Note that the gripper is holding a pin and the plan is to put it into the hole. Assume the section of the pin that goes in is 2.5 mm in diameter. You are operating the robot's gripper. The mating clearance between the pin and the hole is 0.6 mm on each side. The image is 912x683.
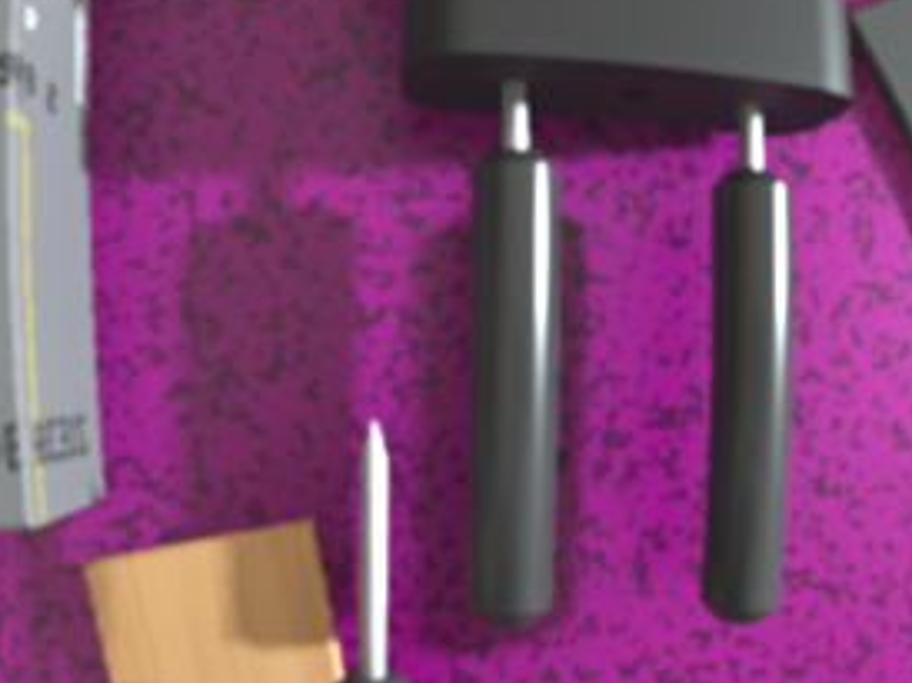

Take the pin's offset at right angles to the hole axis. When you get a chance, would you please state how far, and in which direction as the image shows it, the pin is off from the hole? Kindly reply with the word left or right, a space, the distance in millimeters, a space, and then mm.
left 26.9 mm
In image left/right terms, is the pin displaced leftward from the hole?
Yes
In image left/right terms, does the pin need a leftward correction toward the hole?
No
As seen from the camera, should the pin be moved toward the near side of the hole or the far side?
far
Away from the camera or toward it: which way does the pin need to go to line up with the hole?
away
